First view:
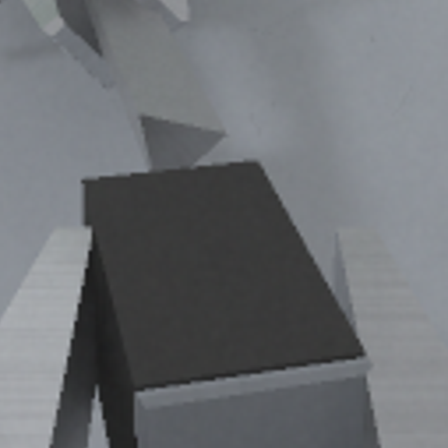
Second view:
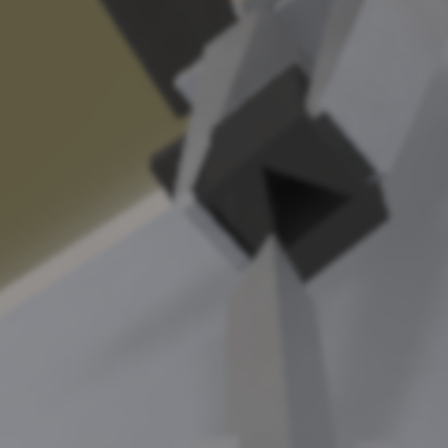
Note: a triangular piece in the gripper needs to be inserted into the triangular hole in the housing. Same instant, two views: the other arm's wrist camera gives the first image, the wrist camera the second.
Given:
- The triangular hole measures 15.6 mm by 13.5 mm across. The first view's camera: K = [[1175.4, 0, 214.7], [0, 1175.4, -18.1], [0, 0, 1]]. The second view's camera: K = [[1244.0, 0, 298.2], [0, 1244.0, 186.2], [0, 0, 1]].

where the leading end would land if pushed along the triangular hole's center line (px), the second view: (268, 220)
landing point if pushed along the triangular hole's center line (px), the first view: (215, 242)
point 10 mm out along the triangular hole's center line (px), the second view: (300, 229)
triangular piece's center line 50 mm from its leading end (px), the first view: (119, 25)
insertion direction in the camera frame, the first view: [0.22, 0.32, -0.92]
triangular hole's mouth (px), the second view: (298, 206)
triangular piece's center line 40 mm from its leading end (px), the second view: (283, 438)
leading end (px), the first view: (175, 148)
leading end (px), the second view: (271, 282)
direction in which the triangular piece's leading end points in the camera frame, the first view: [0.22, 0.29, -0.93]
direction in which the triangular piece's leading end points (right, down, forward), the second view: [-0.05, -0.35, 0.93]
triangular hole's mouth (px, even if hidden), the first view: (172, 256)

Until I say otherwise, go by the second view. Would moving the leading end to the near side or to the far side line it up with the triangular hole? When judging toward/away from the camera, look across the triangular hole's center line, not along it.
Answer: near side

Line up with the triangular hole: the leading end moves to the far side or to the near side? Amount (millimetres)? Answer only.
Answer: near side, 2.0 mm

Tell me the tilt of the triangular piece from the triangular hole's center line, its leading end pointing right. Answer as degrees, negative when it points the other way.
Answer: -1

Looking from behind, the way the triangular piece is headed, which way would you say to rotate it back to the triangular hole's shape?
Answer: Counterclockwise.
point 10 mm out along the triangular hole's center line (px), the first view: (156, 212)

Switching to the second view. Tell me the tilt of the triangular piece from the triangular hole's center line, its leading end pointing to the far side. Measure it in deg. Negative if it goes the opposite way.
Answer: -1
